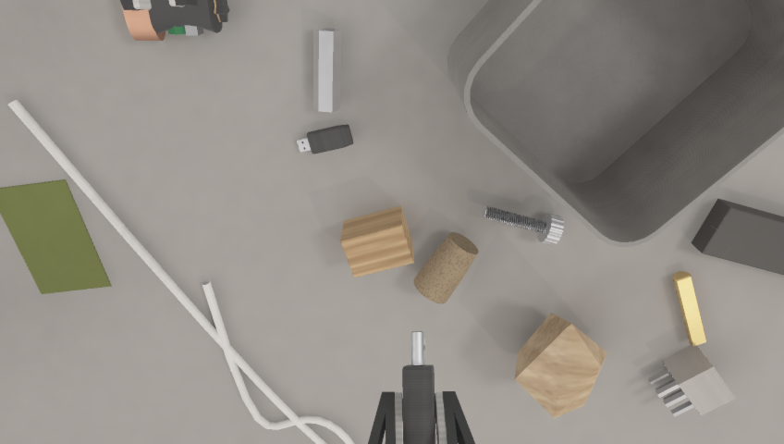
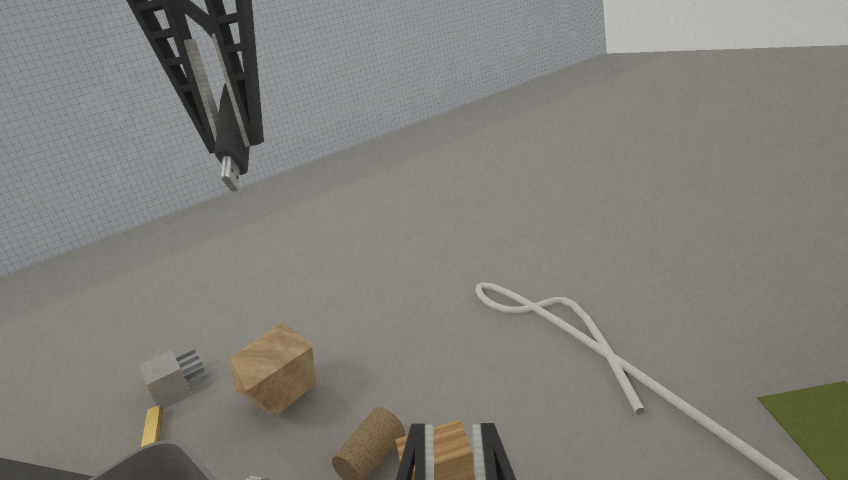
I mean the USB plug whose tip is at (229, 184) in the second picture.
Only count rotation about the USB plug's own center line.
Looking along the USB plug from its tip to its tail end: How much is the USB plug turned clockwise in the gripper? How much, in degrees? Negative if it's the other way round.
7
